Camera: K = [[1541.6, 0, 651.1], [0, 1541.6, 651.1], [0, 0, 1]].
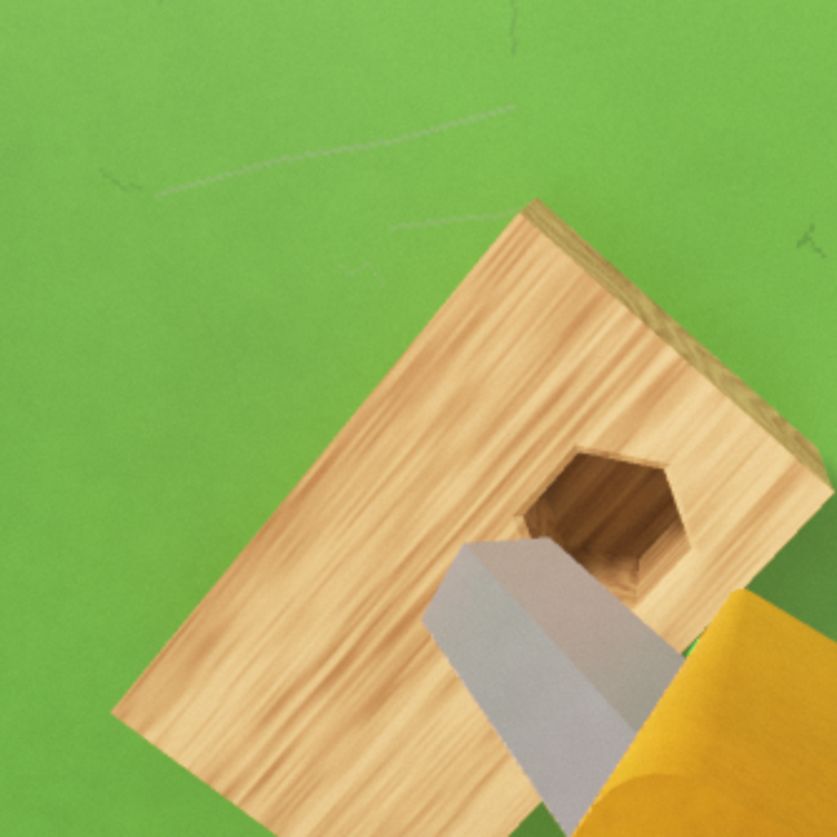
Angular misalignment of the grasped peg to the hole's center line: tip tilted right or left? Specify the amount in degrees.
19° left
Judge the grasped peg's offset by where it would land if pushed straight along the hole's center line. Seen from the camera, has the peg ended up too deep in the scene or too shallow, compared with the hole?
Too deep
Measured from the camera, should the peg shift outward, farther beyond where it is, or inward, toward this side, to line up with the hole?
Inward
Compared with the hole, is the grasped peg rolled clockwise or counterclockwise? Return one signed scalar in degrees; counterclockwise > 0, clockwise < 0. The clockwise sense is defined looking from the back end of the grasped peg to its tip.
+9
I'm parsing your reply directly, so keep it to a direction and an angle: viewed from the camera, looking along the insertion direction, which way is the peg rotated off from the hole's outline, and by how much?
counterclockwise 9°
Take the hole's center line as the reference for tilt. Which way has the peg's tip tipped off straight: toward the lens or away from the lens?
Away from the lens, by 6°.
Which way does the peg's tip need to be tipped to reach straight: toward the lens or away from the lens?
Toward the lens, by 6°.
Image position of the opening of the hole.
(607, 534)
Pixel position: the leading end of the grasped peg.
(506, 613)
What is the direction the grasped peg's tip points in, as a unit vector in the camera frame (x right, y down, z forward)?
[-0.33, -0.31, 0.89]
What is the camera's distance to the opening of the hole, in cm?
18.9 cm
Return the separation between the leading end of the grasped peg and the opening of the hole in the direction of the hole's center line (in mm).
22.0
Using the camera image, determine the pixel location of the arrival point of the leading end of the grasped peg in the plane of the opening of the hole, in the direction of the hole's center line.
(525, 554)
